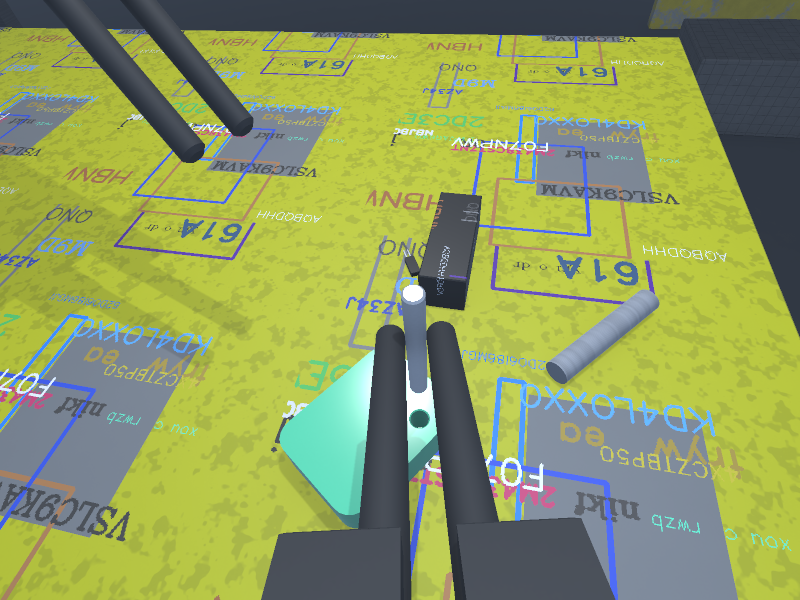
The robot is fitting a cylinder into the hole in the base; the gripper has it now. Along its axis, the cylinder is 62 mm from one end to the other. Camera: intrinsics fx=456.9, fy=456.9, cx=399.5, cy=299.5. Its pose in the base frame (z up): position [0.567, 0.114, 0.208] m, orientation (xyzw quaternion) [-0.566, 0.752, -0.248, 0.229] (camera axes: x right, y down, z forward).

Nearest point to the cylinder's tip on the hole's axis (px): (417, 386)
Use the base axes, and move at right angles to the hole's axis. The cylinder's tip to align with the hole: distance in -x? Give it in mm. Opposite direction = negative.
0.1
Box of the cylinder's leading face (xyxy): [411, 379, 425, 392]
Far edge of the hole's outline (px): (418, 410)
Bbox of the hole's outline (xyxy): [410, 410, 428, 427]
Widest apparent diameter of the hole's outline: 18 px
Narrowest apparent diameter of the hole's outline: 17 px
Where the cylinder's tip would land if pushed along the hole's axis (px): (420, 418)
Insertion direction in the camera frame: [0.06, 0.63, 0.77]
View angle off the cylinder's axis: 24 degrees
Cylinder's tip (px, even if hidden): (418, 385)
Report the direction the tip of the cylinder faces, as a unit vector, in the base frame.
[0.08, -0.02, -1.00]
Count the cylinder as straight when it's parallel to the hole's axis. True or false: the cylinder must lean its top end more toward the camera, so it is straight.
False
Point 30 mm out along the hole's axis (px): (417, 385)
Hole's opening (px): (419, 418)
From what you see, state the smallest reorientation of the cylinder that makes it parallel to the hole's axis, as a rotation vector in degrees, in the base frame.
[1, 5, 0]
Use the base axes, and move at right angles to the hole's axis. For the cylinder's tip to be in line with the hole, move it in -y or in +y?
+y
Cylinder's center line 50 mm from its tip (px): (414, 316)
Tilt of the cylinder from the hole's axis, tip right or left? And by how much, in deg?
0 degrees
